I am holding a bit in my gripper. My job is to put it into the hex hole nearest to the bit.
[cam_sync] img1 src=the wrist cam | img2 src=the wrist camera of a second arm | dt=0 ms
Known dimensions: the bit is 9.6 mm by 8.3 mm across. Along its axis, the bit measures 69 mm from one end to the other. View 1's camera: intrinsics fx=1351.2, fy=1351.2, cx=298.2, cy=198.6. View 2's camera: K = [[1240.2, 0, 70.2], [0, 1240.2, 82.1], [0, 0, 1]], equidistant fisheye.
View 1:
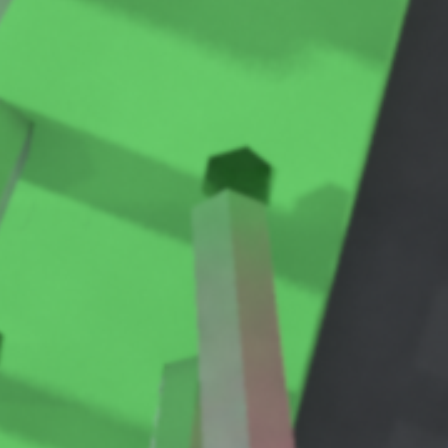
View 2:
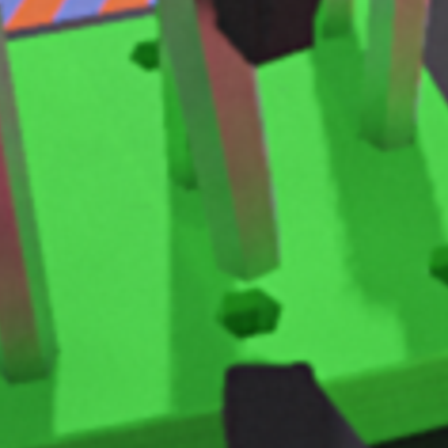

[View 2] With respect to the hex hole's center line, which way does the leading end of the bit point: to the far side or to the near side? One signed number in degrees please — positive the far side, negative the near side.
9

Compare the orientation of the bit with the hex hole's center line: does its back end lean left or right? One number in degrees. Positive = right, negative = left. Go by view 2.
-6
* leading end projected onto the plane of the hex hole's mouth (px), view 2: (249, 307)
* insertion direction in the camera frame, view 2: [0.10, 0.77, 0.63]
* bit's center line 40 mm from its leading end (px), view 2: (211, 46)
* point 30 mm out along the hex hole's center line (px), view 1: (227, 316)
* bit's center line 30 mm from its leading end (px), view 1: (244, 410)
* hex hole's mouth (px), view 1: (239, 181)
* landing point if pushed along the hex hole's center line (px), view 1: (232, 177)

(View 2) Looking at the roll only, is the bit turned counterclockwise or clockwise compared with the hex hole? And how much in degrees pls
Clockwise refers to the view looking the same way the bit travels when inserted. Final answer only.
counterclockwise, 13 degrees

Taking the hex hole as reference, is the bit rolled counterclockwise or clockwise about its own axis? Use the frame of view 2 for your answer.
counterclockwise
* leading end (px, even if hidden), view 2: (249, 255)
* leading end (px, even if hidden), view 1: (228, 219)
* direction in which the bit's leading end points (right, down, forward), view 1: [-0.09, -0.60, 0.79]

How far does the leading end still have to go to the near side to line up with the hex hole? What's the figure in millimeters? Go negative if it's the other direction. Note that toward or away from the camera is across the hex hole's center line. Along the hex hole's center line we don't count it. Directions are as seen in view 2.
0.9
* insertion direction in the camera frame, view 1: [0.00, -0.47, 0.88]
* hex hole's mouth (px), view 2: (249, 312)

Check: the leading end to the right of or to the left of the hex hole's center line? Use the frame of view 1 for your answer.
left

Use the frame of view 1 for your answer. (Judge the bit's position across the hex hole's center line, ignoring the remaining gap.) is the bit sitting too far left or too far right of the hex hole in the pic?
too far left

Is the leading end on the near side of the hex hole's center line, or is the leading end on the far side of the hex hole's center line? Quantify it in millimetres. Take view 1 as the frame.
near side, 0.4 mm
